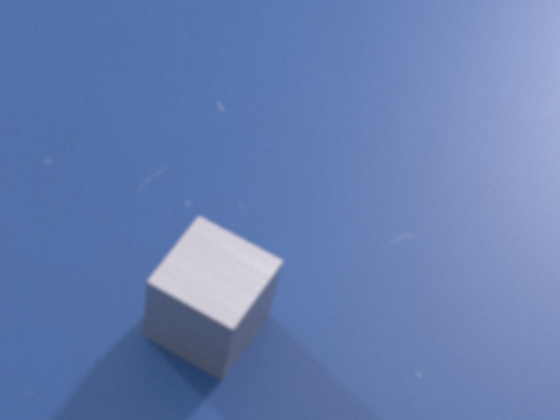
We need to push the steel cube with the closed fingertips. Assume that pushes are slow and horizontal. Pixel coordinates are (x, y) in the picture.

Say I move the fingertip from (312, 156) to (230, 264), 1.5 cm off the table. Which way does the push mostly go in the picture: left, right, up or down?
down

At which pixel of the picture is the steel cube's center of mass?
(210, 298)

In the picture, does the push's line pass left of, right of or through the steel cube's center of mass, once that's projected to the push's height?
Through it

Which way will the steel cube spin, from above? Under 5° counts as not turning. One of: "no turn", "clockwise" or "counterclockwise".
no turn
